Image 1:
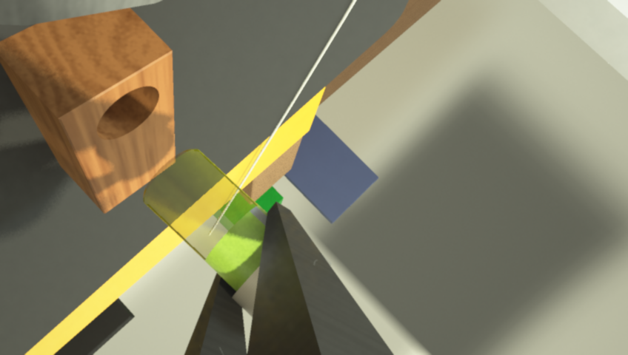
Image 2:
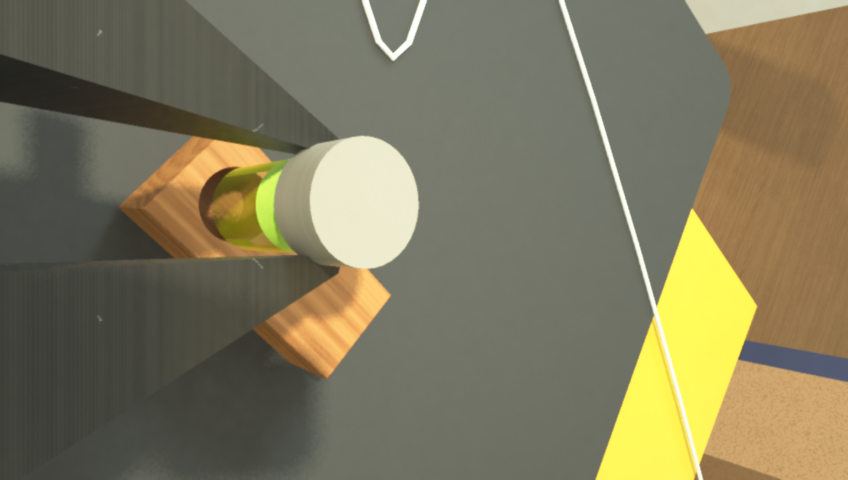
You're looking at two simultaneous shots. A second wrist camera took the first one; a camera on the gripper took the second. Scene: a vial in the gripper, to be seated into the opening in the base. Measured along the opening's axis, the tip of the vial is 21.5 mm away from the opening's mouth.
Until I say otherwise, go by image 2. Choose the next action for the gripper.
Tilt the vial's rear end 2 degrees down in the image and 2 degrees toward the camera, pivoting on its tip. Shift the vial 0.001 m up in the image and 0.005 m away from the camera. Then push it straight in.
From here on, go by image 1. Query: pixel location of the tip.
[170, 174]
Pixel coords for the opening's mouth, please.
[129, 113]
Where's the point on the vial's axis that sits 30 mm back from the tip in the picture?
[255, 254]
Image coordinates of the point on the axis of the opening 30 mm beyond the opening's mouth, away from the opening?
[204, 192]
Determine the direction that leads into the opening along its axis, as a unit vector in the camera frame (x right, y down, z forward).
[-0.70, -0.71, 0.10]
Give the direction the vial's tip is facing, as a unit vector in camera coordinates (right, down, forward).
[-0.74, -0.67, 0.08]
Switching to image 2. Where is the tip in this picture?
[251, 208]
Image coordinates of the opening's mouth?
[237, 205]
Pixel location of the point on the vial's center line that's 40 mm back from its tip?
[350, 203]
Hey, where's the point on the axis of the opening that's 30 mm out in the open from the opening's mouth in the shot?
[289, 207]
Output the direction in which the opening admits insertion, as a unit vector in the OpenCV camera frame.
[-0.62, -0.06, 0.78]
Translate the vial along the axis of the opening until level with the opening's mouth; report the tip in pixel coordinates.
[216, 206]
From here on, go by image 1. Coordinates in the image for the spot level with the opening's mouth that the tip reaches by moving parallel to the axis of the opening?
[114, 115]
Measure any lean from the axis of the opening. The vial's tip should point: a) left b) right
b
